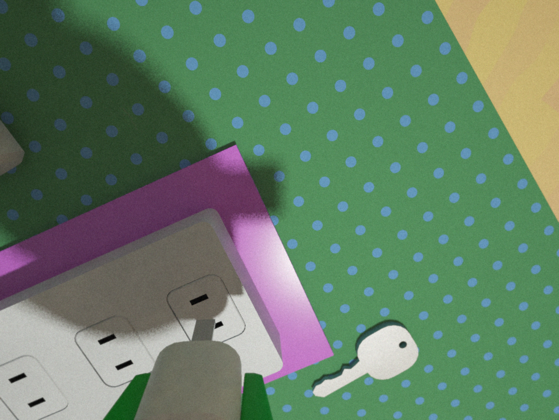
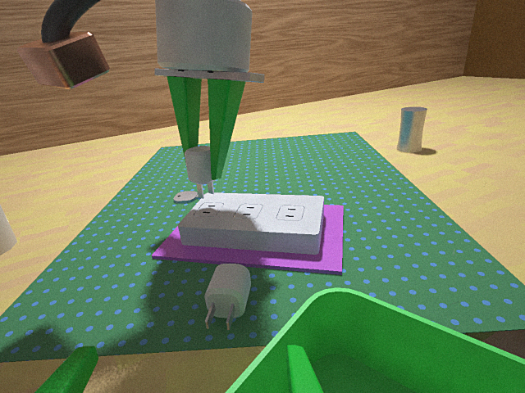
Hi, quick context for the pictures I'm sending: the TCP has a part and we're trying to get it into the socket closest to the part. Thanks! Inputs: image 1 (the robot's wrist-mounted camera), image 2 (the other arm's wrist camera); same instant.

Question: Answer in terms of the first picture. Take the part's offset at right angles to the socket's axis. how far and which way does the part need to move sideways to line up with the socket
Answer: 2.1 mm left
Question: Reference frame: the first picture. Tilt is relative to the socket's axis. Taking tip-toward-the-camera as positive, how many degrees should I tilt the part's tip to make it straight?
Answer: -3 degrees
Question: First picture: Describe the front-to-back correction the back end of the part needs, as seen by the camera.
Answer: Leaning toward the camera
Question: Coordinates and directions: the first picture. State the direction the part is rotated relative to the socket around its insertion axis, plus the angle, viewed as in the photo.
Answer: clockwise, 24°
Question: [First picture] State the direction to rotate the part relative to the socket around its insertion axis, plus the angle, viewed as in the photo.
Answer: counterclockwise, 24°
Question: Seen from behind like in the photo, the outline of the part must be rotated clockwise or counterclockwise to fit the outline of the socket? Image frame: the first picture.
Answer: counterclockwise
